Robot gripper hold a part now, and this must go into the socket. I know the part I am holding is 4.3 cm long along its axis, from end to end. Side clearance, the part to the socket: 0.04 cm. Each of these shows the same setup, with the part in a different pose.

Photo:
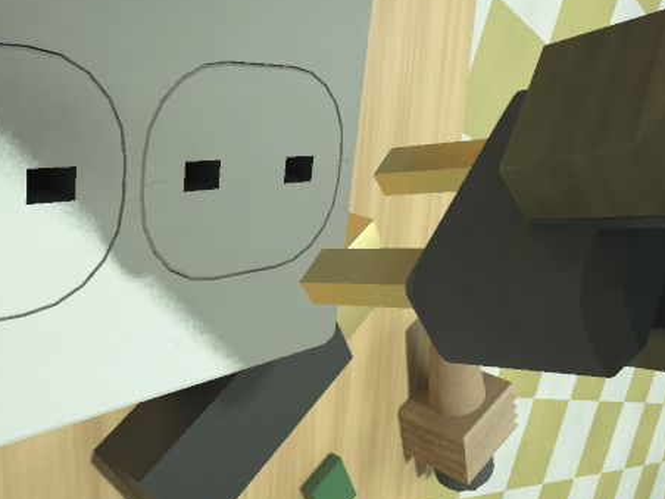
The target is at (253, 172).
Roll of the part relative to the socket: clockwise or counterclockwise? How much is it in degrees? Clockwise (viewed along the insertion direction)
36° counterclockwise
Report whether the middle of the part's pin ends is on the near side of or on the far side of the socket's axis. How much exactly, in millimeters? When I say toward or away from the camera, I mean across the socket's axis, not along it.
8 mm to the near side
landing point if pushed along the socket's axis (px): (216, 180)

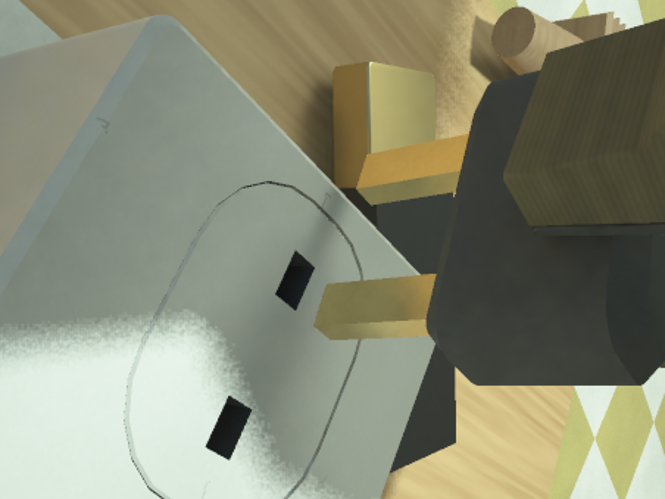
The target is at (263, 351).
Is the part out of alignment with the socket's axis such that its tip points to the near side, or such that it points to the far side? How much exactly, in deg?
4° to the near side
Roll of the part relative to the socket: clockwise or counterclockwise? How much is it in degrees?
1° clockwise
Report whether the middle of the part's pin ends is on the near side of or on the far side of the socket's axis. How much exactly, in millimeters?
8 mm to the far side
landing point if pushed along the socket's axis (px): (316, 242)

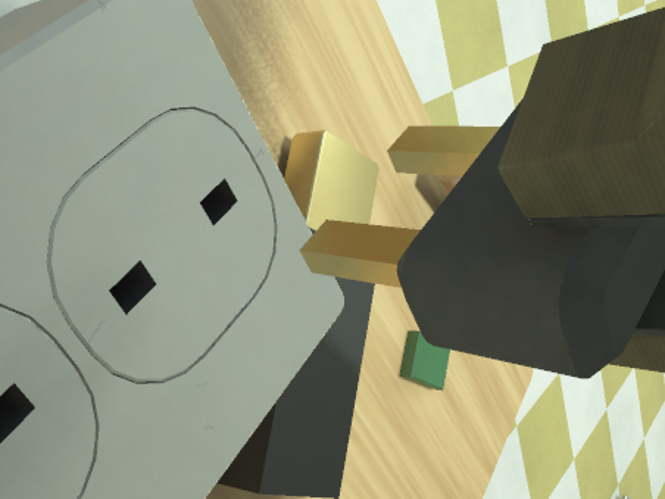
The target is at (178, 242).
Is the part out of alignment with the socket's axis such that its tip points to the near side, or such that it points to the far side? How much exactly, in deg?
3° to the far side
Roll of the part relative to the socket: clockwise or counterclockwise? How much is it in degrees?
3° counterclockwise
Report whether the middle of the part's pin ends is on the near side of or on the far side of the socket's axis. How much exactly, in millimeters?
7 mm to the far side
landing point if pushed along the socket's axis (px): (209, 203)

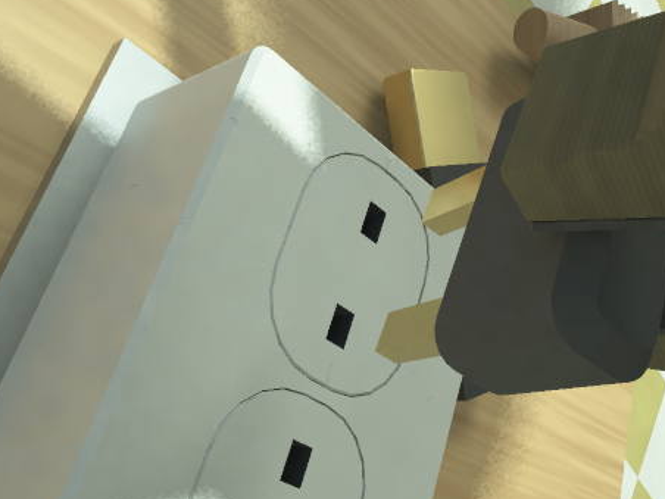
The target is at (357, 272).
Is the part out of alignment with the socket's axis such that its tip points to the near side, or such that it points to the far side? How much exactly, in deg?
11° to the far side
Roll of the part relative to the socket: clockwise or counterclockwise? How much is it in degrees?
4° clockwise
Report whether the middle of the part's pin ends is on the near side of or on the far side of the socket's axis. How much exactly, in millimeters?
15 mm to the near side
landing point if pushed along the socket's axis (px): (297, 285)
